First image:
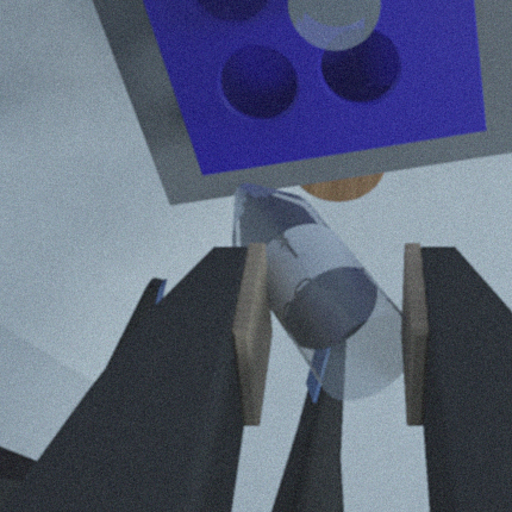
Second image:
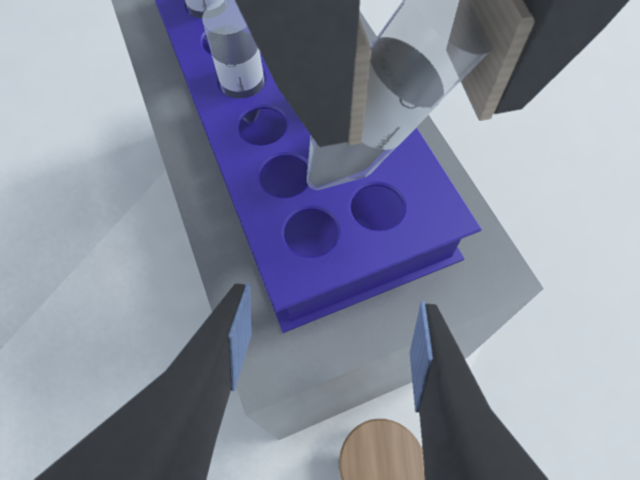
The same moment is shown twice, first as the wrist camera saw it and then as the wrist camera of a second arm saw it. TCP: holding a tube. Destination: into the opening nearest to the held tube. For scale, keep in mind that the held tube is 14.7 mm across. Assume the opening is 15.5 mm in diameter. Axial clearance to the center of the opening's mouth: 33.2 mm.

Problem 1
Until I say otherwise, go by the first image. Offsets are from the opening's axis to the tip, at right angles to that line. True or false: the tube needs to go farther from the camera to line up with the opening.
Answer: False
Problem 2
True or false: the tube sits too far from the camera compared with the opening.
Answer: True
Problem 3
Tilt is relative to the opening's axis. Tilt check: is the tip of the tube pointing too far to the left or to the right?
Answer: left
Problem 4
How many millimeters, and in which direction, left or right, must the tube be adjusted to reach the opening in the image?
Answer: 2.6 mm, left
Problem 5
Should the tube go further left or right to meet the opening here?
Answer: left
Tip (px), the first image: (244, 192)
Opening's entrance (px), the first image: (258, 85)
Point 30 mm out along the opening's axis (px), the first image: (238, 155)
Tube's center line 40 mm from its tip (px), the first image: (350, 332)
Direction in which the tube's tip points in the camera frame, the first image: [-0.47, -0.57, 0.68]
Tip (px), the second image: (314, 182)
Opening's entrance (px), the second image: (310, 231)
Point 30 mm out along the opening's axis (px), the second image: (305, 171)
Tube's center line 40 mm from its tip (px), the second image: (428, 45)
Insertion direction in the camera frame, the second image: [0.03, 0.44, 0.89]
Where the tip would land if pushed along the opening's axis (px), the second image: (318, 247)
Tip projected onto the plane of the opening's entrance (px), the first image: (265, 110)
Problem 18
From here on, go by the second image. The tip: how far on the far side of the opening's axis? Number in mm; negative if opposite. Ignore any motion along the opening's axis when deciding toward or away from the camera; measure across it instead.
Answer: -5.3
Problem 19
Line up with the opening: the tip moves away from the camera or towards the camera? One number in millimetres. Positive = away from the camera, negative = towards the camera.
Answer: +5.3
